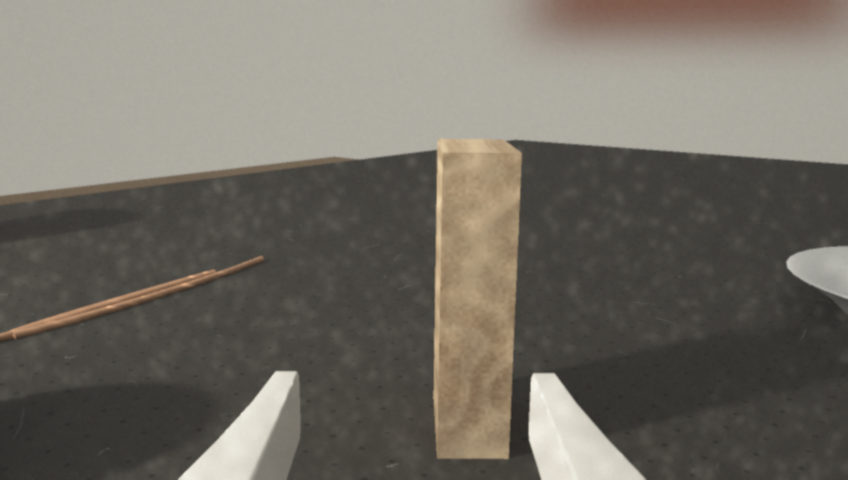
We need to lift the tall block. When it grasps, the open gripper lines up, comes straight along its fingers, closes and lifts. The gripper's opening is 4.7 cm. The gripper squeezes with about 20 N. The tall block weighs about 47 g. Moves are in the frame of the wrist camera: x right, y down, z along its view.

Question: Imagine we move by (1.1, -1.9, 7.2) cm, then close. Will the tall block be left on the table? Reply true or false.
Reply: false

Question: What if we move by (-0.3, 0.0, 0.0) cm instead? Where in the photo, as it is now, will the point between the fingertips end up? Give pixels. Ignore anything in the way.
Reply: (399, 403)

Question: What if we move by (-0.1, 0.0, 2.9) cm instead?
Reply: (411, 376)
